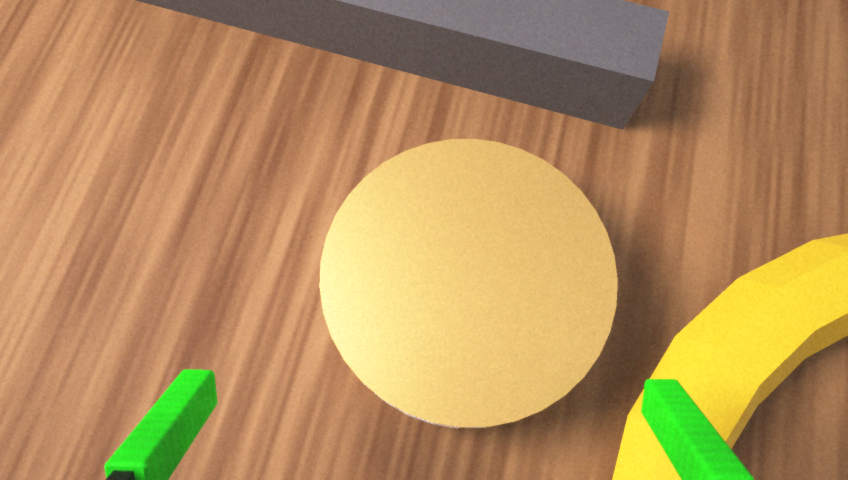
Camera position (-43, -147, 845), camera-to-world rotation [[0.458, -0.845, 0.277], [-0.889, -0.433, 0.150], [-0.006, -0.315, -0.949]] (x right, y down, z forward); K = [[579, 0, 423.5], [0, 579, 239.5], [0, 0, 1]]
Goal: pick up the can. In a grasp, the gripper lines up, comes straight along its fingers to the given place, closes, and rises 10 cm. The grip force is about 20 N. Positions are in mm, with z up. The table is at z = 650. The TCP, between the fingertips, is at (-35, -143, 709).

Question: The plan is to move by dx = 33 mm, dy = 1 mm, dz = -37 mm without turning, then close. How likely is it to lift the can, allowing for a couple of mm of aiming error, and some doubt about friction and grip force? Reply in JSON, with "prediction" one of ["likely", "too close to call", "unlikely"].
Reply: {"prediction": "likely"}

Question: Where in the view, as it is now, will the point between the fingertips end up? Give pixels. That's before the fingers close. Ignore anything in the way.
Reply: (475, 300)

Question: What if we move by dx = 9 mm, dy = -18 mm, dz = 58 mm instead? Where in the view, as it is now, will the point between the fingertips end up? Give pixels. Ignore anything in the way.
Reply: (580, 367)

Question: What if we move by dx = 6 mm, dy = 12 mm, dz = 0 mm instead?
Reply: (393, 342)

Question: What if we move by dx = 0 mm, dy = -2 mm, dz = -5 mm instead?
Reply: (436, 397)
